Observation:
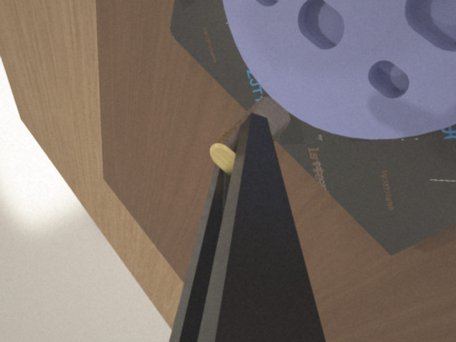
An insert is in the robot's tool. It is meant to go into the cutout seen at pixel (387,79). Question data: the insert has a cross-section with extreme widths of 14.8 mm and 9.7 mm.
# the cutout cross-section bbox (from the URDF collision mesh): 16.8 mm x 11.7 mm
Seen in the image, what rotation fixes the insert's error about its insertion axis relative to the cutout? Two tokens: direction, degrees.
anticlockwise 8

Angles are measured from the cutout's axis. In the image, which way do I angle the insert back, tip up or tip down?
Tip down

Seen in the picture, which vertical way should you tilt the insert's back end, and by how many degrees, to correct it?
Up, 13°

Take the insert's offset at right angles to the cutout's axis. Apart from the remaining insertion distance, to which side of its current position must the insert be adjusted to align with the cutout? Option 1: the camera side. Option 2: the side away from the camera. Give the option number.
1

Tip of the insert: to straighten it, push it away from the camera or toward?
Toward

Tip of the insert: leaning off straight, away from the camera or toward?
Away
